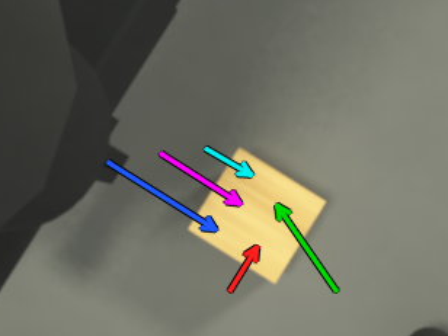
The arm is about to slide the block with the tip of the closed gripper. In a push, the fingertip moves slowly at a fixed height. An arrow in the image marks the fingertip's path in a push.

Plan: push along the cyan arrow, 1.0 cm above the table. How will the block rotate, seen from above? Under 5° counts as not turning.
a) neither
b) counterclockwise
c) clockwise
c
